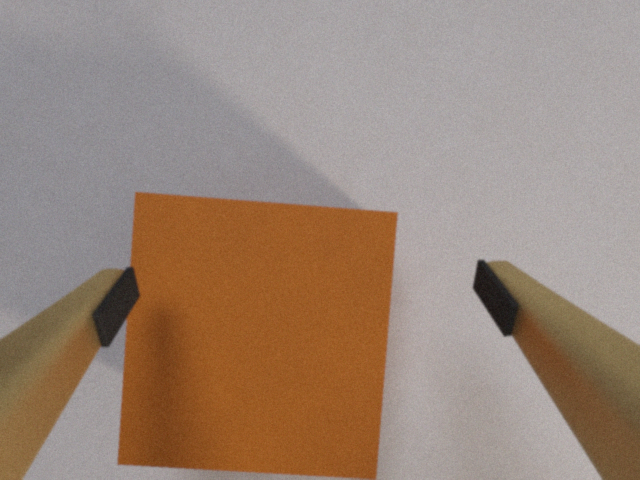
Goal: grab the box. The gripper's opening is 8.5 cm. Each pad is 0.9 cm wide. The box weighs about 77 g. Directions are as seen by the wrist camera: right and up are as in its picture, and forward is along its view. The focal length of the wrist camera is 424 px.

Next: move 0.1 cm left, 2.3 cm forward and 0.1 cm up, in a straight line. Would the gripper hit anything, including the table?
Yes.

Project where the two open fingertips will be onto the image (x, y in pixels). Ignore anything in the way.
(167, 271) and (444, 265)

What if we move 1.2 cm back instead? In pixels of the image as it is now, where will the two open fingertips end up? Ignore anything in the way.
(113, 286) and (494, 277)

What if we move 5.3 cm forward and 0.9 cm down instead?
(198, 292) and (423, 287)

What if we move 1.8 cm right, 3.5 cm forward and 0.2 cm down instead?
(237, 277) and (489, 272)

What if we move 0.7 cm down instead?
(137, 309) and (474, 301)

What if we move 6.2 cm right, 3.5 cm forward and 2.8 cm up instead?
(369, 185) and (619, 181)

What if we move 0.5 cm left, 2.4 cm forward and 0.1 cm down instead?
(154, 276) and (431, 270)
